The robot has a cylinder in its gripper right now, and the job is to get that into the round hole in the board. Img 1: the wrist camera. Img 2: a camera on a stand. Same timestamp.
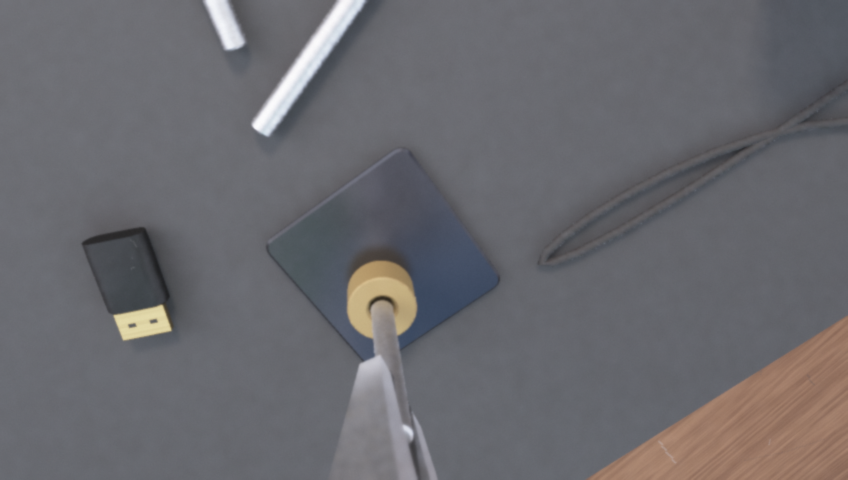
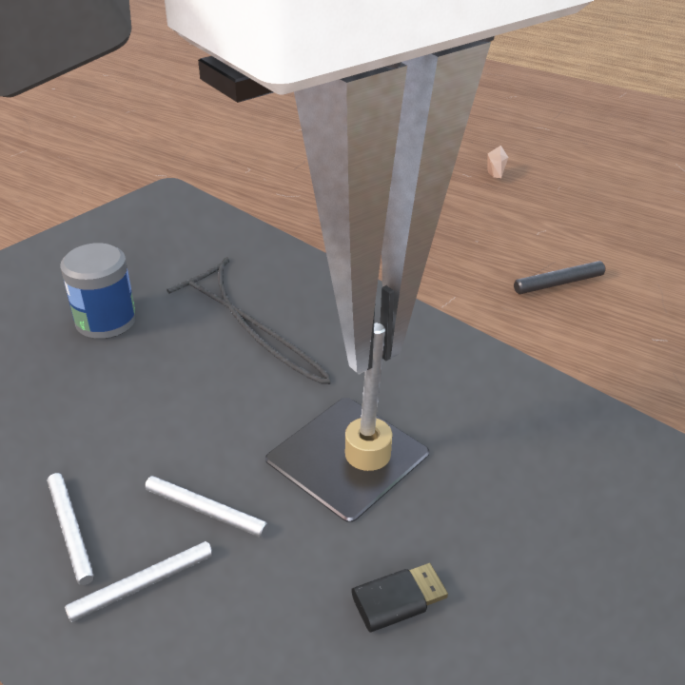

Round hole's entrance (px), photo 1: [382, 309]
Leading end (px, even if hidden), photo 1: [381, 309]
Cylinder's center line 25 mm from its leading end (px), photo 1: [388, 359]
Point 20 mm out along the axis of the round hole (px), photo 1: [385, 345]
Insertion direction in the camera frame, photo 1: [-0.10, -0.36, 0.93]
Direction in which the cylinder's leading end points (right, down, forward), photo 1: [-0.12, -0.40, 0.91]
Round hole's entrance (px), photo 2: [368, 433]
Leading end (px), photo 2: [367, 431]
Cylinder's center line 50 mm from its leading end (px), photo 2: [376, 336]
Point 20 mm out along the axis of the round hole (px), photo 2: [370, 398]
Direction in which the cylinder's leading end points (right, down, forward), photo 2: [-0.05, 0.79, 0.61]
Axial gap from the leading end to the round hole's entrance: 1.3 mm
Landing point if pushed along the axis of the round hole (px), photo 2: [367, 433]
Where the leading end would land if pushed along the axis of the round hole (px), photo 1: [381, 307]

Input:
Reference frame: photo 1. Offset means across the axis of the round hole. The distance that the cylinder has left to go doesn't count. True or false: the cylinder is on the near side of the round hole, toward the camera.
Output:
True

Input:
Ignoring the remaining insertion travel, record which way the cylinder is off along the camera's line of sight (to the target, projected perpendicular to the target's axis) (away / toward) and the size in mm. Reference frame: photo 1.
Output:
Toward, 0.8 mm

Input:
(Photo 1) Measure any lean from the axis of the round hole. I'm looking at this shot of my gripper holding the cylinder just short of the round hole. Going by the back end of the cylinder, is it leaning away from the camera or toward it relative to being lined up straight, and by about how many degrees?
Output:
Away from the camera, 3°

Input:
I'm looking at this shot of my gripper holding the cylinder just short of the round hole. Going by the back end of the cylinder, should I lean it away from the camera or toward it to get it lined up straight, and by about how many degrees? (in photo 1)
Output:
Toward the camera, 3°

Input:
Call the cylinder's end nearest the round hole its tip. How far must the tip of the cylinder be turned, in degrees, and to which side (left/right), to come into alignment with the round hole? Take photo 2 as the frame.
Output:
2 degrees, right

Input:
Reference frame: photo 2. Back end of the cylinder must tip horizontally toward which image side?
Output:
Left
